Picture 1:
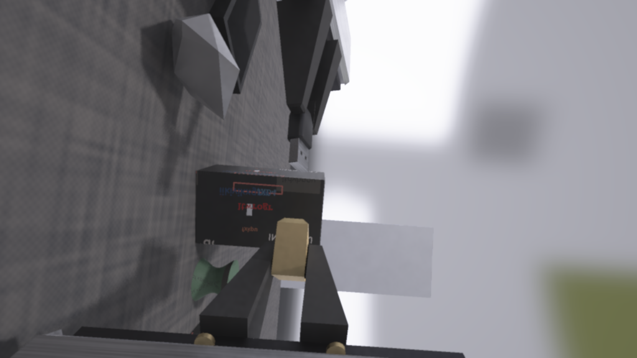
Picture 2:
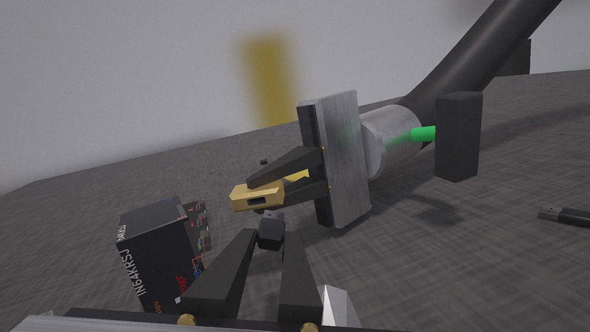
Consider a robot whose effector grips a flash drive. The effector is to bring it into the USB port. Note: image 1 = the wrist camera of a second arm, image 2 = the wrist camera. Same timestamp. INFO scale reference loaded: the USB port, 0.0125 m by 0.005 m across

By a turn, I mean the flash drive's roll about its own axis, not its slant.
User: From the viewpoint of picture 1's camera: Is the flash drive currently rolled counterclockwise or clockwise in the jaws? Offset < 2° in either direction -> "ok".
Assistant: Counterclockwise
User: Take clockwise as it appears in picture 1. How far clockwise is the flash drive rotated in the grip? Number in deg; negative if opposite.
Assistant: -5.9
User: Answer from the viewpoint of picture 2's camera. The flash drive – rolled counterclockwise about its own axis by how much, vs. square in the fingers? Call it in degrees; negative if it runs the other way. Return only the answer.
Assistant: -5.9
